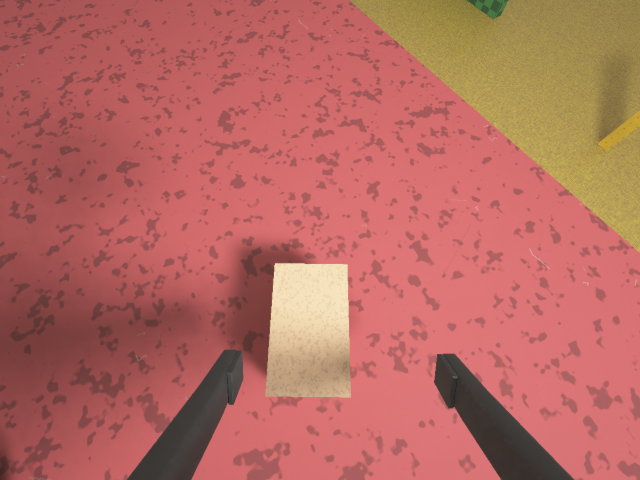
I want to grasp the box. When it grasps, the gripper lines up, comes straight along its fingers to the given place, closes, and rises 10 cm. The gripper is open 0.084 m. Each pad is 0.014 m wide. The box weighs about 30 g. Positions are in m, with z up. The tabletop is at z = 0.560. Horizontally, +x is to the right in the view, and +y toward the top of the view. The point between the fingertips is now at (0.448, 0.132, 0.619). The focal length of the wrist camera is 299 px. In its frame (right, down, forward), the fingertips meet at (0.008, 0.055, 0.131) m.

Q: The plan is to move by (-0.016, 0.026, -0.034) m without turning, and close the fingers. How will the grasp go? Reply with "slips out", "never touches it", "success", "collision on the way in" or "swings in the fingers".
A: success

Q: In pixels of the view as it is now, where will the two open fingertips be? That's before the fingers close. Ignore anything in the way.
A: (233, 316) and (379, 318)

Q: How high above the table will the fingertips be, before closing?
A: 0.026 m

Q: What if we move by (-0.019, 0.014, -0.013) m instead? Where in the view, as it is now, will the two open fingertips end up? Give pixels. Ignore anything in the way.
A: (214, 334) and (383, 337)

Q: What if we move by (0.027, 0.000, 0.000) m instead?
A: (305, 364) and (496, 367)
